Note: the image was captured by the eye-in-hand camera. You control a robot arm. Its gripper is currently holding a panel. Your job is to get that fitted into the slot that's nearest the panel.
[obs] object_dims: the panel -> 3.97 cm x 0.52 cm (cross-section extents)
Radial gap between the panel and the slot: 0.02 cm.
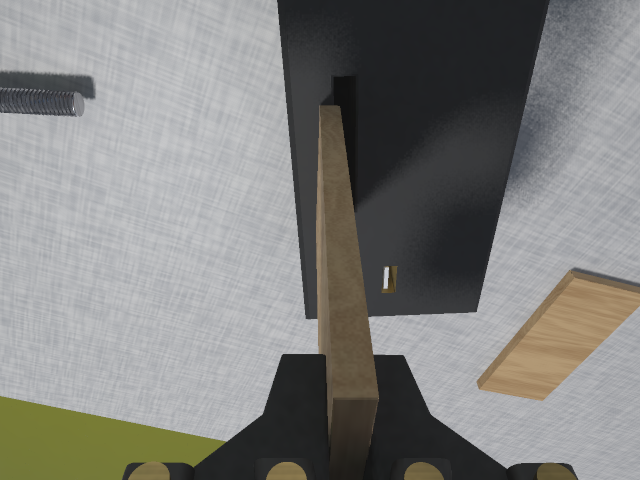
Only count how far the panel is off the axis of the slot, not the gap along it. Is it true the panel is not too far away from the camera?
No

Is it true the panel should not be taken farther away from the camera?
Yes

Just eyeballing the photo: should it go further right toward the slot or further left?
It should go further right.

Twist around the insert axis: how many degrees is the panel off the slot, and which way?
4.1°, clockwise
